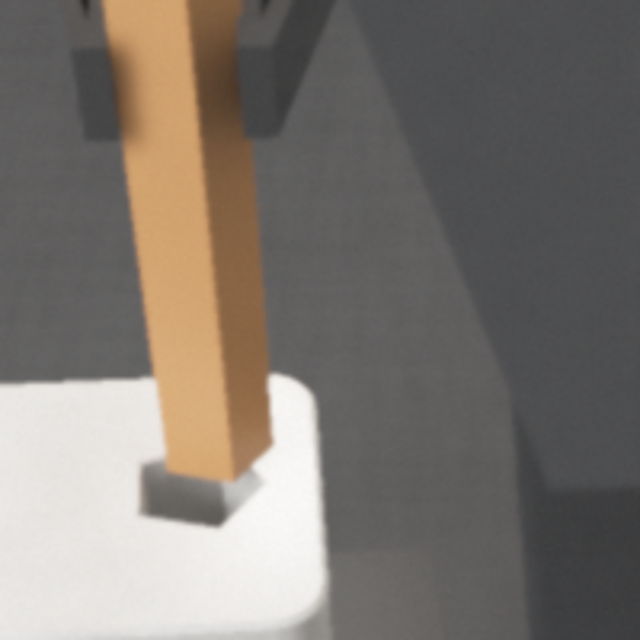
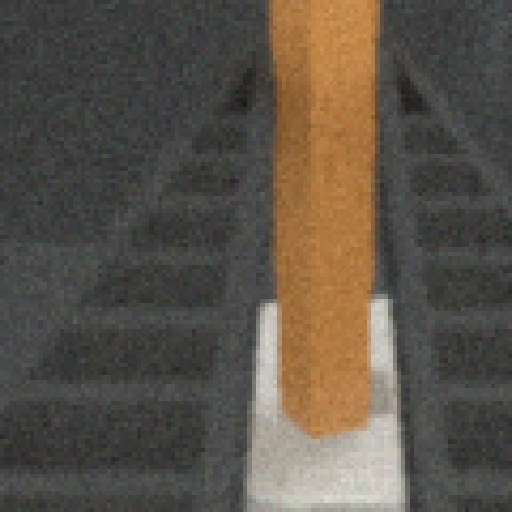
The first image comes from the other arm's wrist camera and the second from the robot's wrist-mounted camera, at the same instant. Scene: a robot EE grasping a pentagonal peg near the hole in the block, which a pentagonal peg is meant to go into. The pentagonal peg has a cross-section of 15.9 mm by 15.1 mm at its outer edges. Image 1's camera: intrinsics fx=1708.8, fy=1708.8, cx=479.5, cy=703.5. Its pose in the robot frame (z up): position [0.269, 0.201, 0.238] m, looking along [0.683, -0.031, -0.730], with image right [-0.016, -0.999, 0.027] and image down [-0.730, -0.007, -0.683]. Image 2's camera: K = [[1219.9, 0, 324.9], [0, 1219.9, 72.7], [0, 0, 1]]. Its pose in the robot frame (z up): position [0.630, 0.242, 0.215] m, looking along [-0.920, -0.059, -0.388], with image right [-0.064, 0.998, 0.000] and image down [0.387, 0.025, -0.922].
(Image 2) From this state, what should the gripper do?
Move the pentagonal peg 3 mm to the right and 6 mm further from the camera. Then slide it straight in.

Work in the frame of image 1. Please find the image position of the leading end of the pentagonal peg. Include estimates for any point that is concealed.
(216,448)

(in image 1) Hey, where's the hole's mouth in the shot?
(197,485)

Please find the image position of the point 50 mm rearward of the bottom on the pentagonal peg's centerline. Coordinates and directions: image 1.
(181,122)

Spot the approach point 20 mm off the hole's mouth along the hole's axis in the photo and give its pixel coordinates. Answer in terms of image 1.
(183,368)

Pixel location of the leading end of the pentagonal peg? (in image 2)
(328,408)

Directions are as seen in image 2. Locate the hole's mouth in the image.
(344,391)

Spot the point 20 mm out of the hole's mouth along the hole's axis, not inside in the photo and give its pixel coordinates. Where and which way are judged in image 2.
(344,292)

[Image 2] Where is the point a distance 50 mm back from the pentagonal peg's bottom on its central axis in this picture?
(328,139)

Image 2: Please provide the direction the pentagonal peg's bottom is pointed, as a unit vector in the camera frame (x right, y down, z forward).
[0.00, 0.92, 0.39]

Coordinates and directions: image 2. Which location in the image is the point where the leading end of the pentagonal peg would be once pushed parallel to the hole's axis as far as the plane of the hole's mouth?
(328,415)

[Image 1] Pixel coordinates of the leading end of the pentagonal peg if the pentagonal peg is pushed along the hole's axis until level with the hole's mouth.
(217,456)

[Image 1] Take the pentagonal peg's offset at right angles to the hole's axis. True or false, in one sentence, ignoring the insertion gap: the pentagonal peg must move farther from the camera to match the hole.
False, it must not move farther from the camera.

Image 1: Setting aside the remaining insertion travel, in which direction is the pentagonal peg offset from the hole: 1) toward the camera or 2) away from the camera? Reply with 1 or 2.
2
